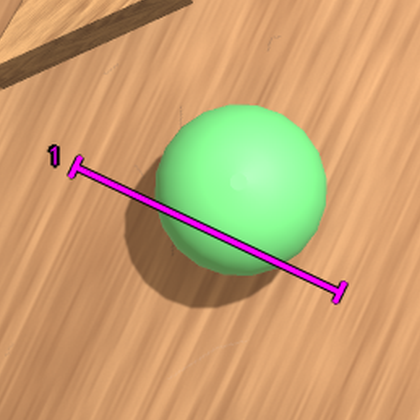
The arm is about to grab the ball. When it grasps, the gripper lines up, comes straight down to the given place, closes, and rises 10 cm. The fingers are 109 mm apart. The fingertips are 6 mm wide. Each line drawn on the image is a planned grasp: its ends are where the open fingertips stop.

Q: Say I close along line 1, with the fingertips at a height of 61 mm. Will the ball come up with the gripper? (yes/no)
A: no
